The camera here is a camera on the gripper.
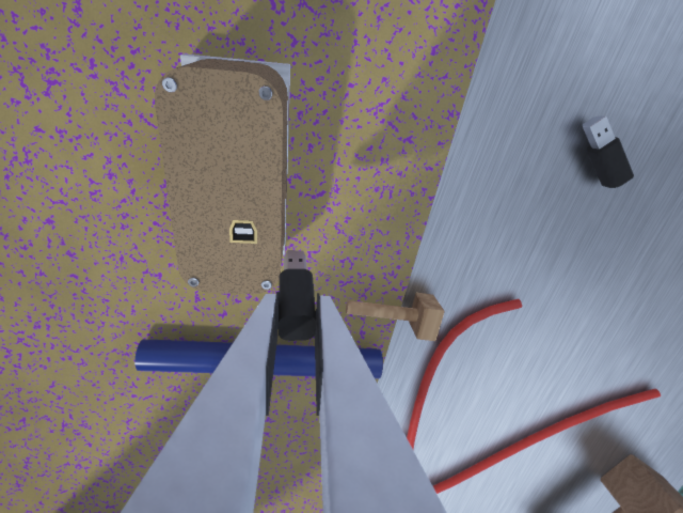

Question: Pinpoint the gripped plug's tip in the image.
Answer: (295, 257)

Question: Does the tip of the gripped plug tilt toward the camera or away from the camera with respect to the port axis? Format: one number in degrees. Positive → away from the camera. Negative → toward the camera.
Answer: -9.3

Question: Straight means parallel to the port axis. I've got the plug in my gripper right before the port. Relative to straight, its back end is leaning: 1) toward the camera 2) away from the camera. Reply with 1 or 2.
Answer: 2

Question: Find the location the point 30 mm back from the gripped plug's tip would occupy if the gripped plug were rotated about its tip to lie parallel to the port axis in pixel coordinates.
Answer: (291, 308)

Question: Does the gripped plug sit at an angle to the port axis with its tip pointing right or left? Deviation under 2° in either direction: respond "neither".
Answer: left

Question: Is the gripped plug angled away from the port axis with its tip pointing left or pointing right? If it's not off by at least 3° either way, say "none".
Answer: left

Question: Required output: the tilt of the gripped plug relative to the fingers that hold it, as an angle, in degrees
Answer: 16.3°

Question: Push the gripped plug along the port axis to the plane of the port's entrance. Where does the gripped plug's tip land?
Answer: (295, 243)

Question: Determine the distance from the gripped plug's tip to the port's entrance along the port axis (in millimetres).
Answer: 11 mm

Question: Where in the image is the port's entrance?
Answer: (243, 231)

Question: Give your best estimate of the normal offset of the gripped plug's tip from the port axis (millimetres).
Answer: 20 mm
